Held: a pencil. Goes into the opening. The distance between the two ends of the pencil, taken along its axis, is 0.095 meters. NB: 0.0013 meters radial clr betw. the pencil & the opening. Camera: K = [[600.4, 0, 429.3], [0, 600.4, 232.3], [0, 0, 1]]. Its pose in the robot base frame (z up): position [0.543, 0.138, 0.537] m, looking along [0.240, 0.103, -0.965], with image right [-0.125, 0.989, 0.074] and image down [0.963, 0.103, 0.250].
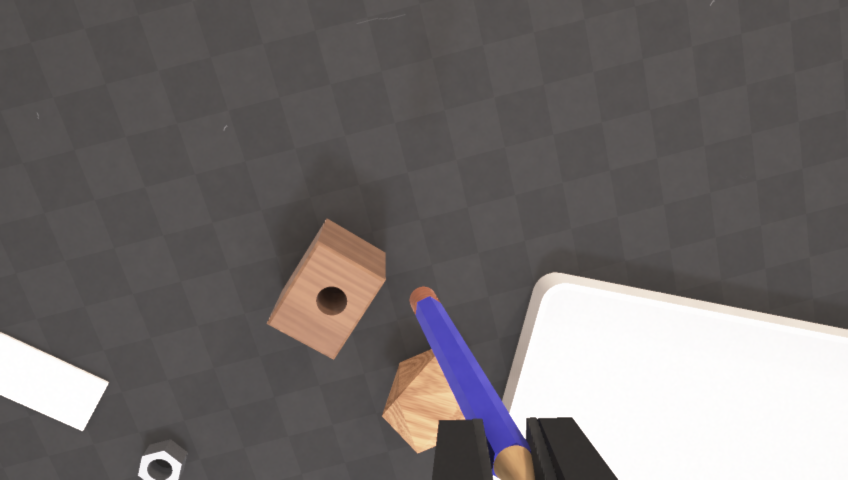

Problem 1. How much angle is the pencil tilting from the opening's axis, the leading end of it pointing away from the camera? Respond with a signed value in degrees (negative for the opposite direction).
1

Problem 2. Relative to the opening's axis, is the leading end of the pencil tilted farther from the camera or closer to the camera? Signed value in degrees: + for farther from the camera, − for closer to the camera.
1

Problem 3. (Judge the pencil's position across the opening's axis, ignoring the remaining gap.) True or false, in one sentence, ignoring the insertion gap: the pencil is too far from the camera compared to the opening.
False, it is not too far from the camera.

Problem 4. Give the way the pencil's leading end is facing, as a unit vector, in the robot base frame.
[0.03, -0.12, -0.99]

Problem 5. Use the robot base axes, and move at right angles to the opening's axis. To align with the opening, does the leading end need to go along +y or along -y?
-y

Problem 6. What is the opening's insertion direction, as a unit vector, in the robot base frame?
[0.00, 0.00, -1.00]

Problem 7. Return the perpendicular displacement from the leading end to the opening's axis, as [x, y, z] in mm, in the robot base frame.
[14.2, -28.4, 0.0]

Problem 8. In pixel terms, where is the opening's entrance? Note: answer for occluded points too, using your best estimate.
(331, 301)

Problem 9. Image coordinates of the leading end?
(422, 298)

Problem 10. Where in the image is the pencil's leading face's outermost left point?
(412, 298)

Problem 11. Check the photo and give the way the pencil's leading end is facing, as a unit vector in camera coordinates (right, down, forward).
[-0.20, -0.23, 0.95]

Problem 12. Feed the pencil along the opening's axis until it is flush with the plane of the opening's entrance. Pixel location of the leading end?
(417, 270)

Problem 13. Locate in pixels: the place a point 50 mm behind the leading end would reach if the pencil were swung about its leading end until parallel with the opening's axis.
(436, 377)

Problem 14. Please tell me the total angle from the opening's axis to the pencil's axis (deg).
7 degrees
